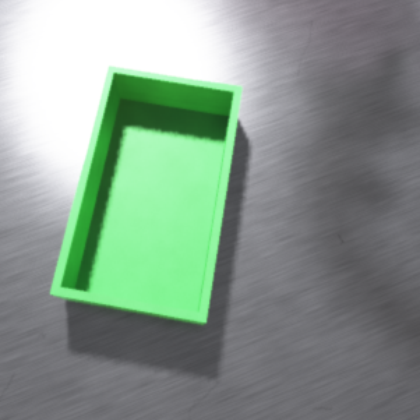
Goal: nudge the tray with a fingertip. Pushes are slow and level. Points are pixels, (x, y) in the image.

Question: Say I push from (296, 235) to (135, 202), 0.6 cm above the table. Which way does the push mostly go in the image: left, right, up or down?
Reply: left

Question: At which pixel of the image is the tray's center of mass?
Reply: (155, 194)

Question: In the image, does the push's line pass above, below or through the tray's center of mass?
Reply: Below it

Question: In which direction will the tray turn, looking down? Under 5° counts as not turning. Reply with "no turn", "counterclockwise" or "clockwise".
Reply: clockwise
